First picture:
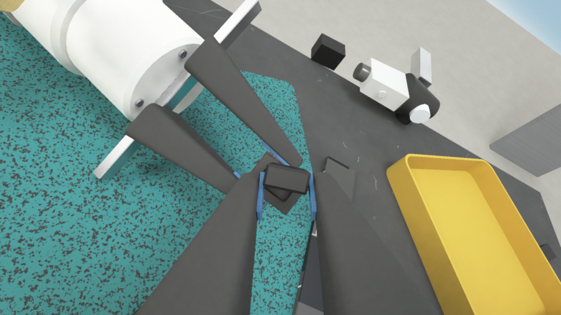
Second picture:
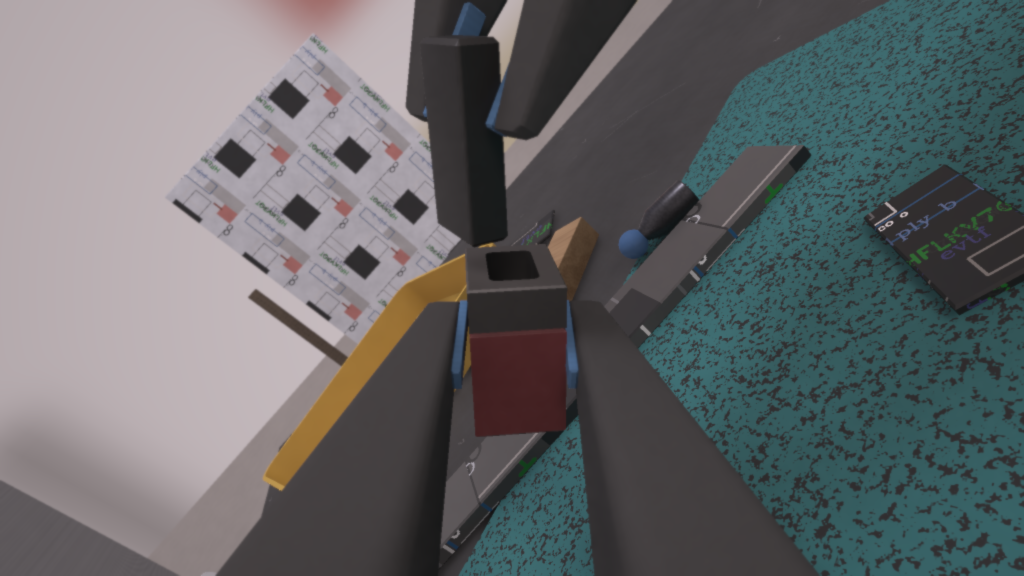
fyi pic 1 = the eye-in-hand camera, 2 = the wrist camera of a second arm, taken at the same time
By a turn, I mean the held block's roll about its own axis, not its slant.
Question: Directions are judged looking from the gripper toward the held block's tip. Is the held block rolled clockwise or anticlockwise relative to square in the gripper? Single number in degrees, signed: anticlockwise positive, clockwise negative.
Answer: -12

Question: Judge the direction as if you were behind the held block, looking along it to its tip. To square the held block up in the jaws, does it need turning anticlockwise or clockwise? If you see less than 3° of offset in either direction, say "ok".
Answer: anticlockwise

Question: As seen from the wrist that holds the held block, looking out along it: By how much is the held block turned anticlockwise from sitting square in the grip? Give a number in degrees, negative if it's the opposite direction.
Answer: -12

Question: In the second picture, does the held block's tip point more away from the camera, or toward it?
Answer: away

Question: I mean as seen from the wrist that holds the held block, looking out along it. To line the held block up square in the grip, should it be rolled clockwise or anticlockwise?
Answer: anticlockwise
